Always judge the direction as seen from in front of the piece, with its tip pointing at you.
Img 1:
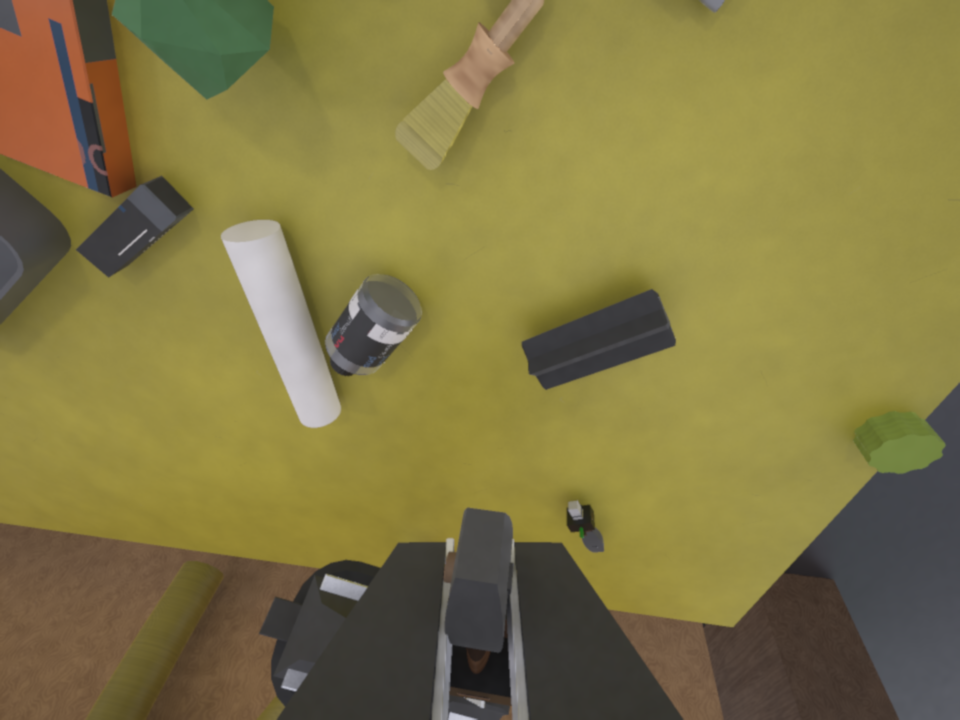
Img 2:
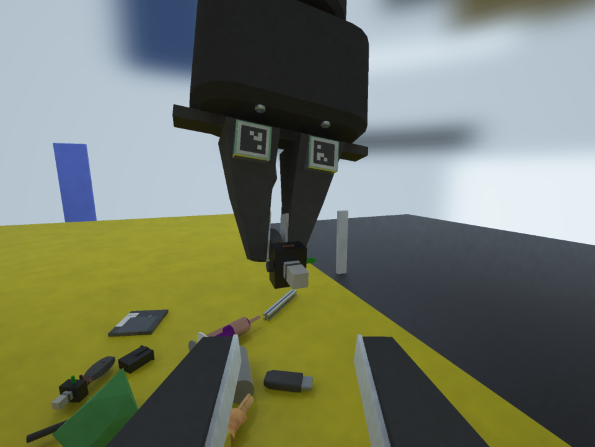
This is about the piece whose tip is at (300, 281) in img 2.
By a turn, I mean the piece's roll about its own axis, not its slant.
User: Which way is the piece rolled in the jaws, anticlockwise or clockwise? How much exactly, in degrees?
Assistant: anticlockwise, 8.2°
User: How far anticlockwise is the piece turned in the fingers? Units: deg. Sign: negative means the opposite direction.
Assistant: 8.2
